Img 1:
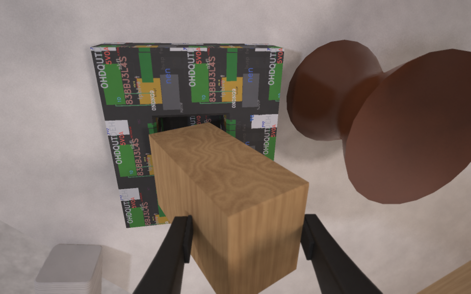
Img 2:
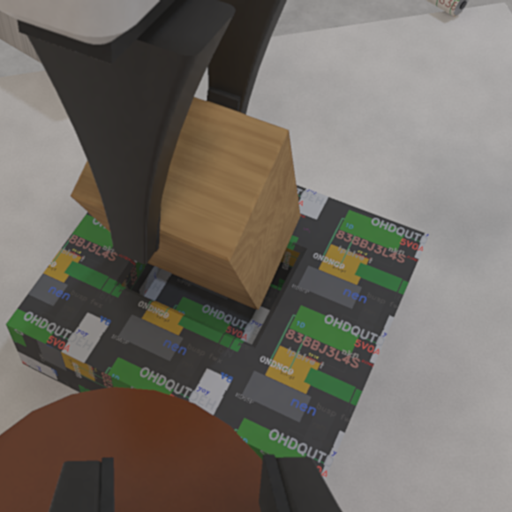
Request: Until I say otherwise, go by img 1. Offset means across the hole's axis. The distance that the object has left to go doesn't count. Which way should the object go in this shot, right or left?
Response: It should go right.
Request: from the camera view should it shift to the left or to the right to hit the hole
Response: to the right
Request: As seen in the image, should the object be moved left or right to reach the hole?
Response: Right
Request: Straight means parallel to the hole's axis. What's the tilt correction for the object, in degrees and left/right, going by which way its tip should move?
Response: 23.1° right
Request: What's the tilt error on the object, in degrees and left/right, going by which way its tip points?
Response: 23.1° left
